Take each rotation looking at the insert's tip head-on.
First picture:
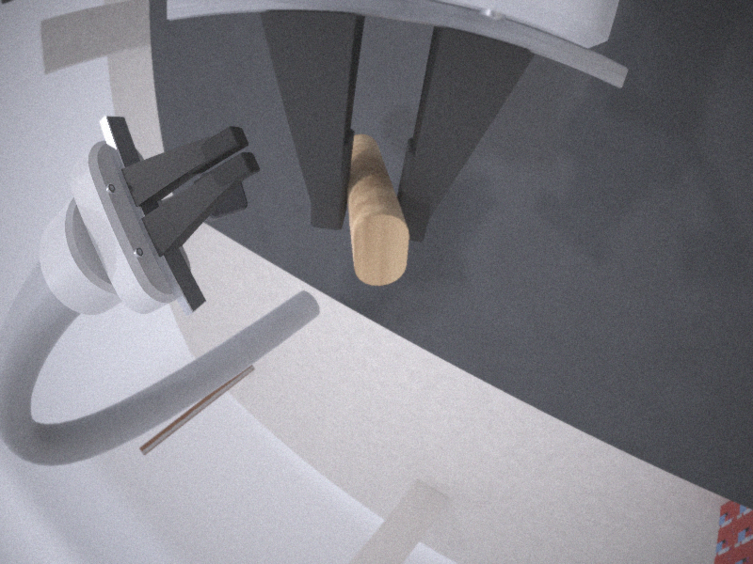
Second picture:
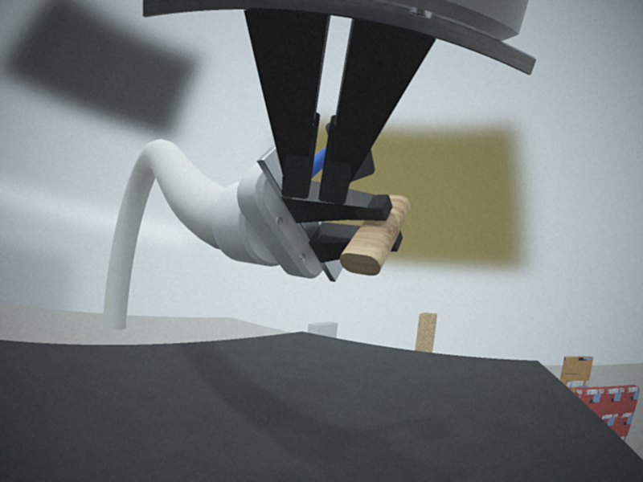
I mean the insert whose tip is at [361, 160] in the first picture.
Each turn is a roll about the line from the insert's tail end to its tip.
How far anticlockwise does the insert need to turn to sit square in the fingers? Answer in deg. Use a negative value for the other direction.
7

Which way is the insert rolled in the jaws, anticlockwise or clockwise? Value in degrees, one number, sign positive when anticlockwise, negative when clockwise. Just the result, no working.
-7
